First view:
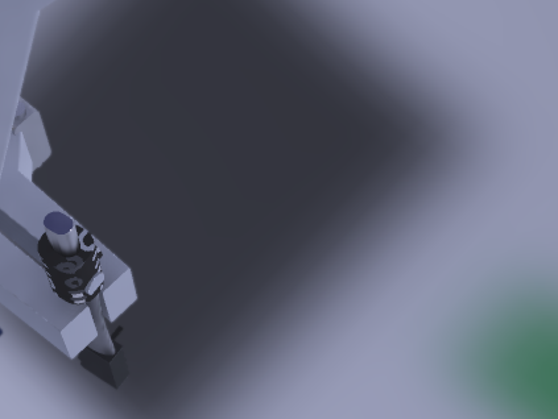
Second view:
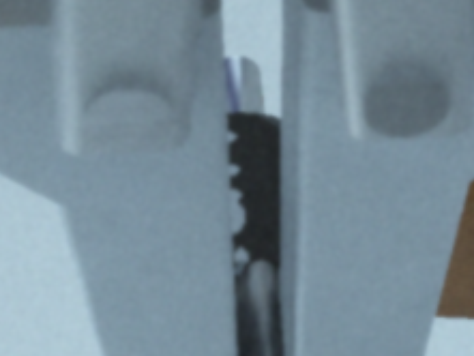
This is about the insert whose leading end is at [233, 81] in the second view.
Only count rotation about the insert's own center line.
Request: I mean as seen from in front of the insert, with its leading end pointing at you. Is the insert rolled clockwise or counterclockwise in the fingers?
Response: counterclockwise
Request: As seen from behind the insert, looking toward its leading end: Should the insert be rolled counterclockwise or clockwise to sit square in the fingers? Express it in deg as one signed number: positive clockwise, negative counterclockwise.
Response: -8
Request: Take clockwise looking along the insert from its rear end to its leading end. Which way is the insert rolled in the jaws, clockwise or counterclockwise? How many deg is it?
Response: clockwise, 8 degrees
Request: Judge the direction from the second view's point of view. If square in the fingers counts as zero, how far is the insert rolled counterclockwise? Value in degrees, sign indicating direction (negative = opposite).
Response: -8
